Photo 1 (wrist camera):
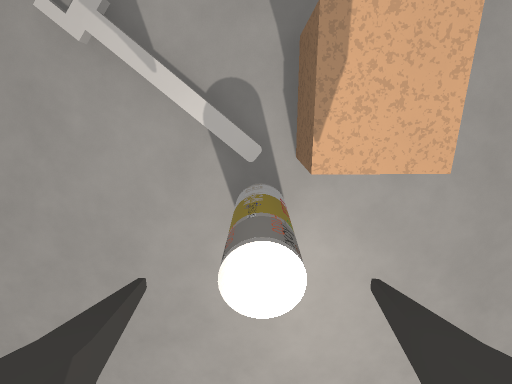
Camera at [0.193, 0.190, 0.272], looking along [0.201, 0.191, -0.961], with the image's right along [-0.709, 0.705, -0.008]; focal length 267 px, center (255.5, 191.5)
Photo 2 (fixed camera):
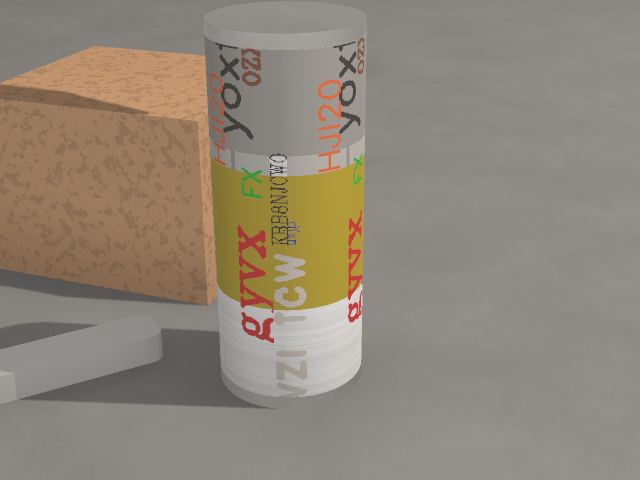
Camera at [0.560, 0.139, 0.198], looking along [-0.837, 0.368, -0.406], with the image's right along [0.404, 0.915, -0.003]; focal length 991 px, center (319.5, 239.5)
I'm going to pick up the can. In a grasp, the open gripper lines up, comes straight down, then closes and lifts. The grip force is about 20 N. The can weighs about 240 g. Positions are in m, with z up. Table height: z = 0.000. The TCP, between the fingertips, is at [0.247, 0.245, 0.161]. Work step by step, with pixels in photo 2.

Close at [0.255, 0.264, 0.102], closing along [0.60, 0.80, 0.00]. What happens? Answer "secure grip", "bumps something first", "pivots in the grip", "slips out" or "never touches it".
Open fingertips: [149, 96] and [451, 116]
Their height above the table: 0.102 m
Way in: clear.
The fingers overlap it by 0.032 m from their tips.
Width at the pads: 0.052 m
Once gripped, the pads press on it head-on.
Weight: about 240 g
Center of mass: [288, 206], 0.006 m horizontally from the middle of where it's gripped
The pads can hold that.
Answer: secure grip
